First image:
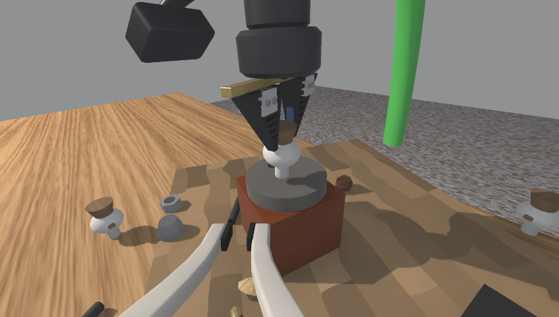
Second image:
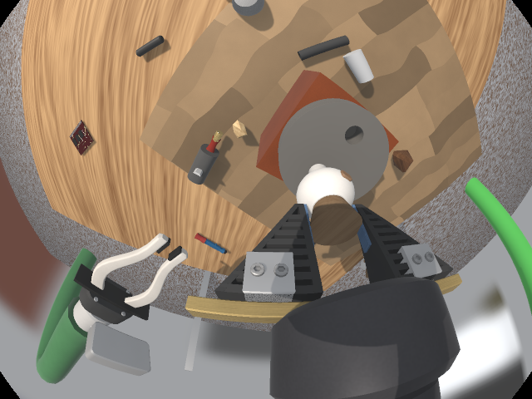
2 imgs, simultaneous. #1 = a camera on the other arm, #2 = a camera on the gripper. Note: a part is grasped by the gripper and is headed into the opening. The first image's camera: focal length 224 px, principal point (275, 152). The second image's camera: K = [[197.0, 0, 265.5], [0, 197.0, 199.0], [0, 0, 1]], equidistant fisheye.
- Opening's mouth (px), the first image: (273, 164)
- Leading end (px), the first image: (281, 174)
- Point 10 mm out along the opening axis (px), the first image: (273, 157)
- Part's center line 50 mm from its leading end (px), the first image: (281, 127)
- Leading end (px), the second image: (318, 171)
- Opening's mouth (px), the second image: (354, 135)
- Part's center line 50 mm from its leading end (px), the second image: (335, 225)
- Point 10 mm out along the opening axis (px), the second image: (359, 140)
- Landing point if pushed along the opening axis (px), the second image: (315, 166)
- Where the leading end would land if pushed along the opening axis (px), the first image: (282, 181)

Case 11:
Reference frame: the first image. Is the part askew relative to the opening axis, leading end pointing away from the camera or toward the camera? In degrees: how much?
Away, 1°

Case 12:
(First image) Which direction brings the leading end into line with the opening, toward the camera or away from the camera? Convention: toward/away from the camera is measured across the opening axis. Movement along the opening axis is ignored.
Away

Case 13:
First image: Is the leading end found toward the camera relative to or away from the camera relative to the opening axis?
Toward

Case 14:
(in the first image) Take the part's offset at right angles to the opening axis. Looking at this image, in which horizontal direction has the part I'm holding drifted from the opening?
To the right.

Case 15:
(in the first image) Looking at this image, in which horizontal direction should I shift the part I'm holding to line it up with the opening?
To the left.

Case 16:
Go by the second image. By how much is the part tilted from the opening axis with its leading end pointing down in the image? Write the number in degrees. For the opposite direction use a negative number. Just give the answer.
-2

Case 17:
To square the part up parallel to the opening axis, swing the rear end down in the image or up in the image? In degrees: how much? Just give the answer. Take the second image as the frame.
Up, 2°
